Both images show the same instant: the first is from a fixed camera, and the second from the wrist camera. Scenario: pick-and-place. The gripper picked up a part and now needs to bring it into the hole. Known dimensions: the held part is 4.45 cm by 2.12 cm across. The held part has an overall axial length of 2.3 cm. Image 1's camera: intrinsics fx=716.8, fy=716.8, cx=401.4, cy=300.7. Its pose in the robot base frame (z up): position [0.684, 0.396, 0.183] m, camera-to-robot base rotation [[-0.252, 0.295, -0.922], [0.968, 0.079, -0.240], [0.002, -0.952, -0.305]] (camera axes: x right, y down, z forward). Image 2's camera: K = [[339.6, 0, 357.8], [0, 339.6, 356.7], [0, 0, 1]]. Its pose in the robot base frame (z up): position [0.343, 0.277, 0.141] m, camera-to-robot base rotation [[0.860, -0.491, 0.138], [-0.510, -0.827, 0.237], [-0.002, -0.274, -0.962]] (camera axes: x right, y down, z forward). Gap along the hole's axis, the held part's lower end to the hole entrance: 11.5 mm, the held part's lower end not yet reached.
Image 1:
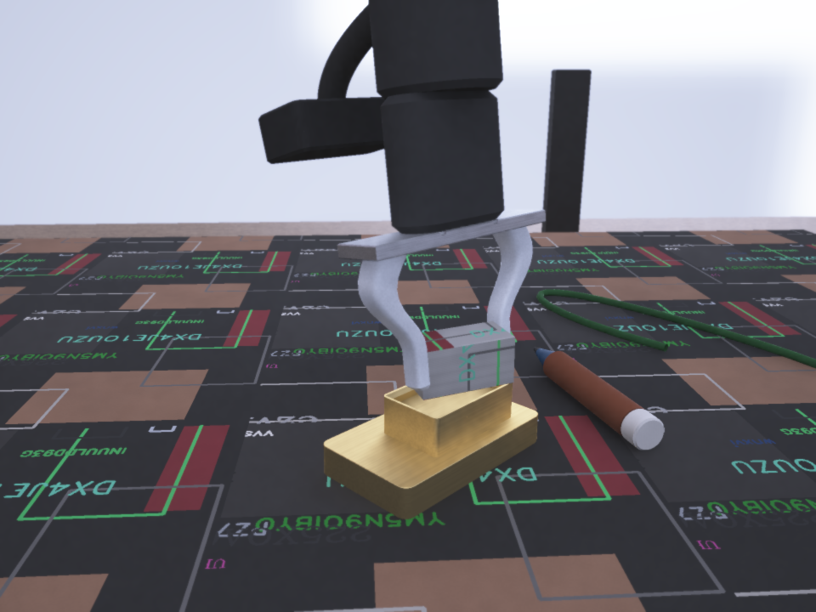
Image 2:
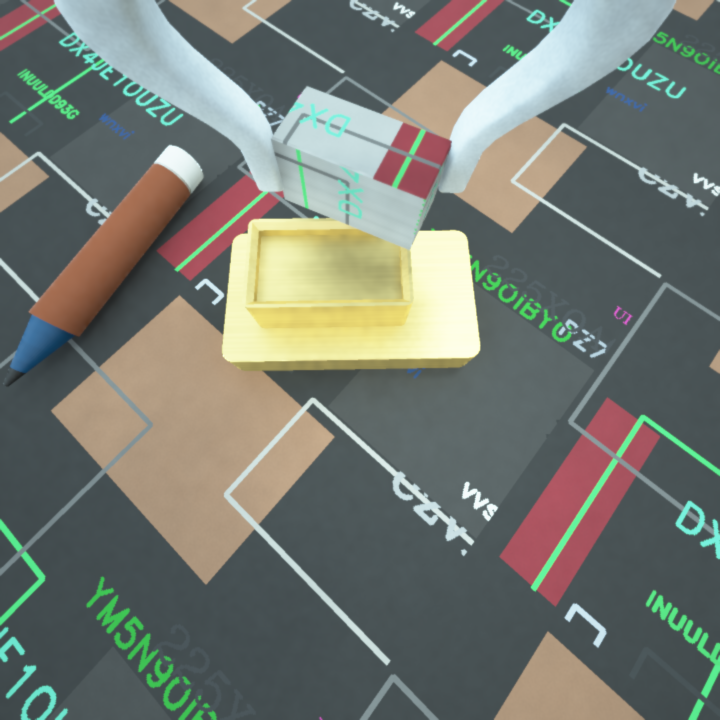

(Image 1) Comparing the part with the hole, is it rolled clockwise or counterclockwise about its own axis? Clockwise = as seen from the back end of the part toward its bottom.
clockwise
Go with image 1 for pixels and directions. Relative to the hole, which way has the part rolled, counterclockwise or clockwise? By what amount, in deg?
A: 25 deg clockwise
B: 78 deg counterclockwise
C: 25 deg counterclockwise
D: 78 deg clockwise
A
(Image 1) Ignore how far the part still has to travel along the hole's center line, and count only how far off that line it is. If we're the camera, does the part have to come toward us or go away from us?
away from us
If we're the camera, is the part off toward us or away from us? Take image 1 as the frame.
toward us
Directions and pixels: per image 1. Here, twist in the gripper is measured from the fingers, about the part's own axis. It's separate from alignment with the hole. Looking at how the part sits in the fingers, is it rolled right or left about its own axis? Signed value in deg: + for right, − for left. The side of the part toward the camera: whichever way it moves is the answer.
-24
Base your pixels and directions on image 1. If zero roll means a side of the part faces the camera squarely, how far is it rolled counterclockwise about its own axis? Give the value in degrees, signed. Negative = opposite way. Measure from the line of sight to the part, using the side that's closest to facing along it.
+25
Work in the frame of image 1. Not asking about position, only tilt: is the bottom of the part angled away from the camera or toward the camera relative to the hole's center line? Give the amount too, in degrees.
away, 2 deg
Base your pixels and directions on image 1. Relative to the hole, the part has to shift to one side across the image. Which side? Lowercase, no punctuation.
left
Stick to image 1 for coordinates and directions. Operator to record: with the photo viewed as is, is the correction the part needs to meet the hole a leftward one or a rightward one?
Leftward
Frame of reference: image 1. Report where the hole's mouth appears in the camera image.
[449, 388]
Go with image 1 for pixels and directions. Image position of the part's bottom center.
[459, 382]
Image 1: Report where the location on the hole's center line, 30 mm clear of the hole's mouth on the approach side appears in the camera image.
[451, 330]
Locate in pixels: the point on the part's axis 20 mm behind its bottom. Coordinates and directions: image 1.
[459, 342]
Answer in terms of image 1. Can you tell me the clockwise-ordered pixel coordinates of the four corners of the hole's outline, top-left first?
[391, 395], [461, 365], [505, 381], [436, 414]
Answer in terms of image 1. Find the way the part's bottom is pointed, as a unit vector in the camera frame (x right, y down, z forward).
[0.02, 0.94, 0.33]
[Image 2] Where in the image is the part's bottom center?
[359, 200]
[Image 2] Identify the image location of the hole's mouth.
[328, 260]
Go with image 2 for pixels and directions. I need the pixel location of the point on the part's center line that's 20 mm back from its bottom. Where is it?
[362, 148]
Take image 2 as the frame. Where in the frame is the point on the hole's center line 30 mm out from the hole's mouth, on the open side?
[318, 199]
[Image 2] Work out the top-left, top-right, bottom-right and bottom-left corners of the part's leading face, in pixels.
[314, 156], [431, 202], [408, 249], [287, 199]
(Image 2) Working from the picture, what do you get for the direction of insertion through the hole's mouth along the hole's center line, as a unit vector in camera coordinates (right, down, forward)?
[0.00, 0.27, 0.96]
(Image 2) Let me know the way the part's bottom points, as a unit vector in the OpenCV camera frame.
[-0.04, 0.28, 0.96]
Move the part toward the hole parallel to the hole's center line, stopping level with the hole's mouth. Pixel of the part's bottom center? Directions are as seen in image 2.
[359, 223]
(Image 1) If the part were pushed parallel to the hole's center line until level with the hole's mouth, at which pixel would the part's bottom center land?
[458, 405]
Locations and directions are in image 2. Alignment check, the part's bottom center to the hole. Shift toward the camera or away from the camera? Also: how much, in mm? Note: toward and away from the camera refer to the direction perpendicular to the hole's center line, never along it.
toward, 15 mm
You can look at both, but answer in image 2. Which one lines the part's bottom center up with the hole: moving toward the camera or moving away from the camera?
toward
